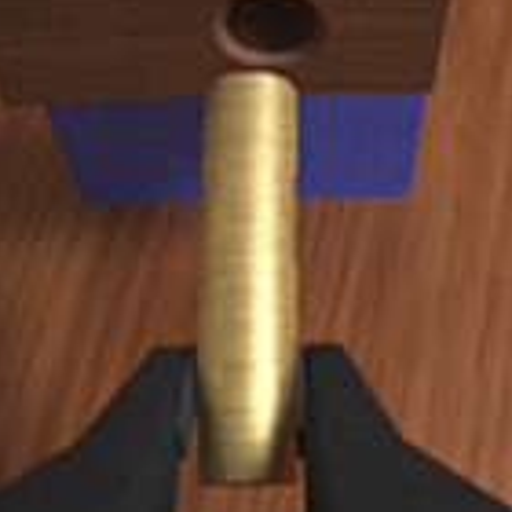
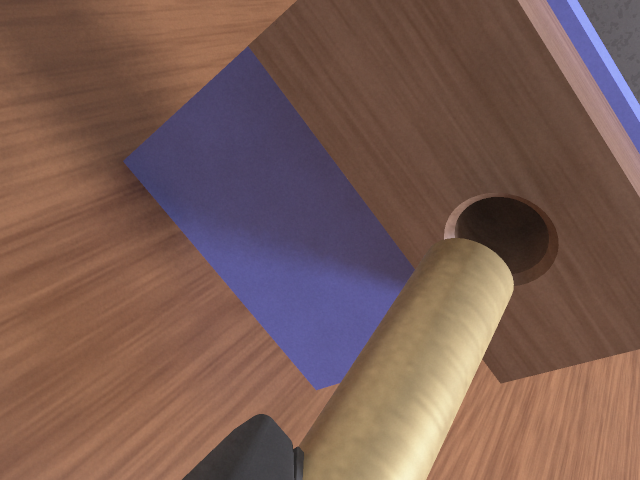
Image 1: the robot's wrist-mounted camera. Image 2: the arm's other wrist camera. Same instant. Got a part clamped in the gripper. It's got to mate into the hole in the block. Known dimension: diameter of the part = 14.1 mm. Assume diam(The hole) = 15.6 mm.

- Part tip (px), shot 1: [251, 95]
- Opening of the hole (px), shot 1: [271, 29]
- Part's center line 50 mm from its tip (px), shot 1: [246, 417]
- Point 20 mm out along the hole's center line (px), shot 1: [266, 124]
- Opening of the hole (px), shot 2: [499, 241]
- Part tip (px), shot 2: [467, 275]
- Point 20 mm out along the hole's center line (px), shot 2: [479, 314]
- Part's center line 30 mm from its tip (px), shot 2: [380, 430]
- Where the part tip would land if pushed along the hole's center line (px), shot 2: [480, 233]
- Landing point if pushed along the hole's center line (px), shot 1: [254, 37]
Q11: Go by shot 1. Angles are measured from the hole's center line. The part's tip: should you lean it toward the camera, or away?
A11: away
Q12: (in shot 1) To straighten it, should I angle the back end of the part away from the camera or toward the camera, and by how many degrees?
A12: Toward the camera, 11 degrees
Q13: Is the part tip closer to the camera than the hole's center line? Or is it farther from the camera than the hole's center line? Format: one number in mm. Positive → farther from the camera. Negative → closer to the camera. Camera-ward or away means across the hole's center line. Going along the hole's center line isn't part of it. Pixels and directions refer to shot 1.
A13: 2
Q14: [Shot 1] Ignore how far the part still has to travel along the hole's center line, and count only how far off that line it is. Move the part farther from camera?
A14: No
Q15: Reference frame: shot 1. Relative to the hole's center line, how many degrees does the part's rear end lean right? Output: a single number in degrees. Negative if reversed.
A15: 1
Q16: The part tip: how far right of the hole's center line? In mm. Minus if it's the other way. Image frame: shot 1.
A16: -3
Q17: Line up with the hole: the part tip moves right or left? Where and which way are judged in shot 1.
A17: Right
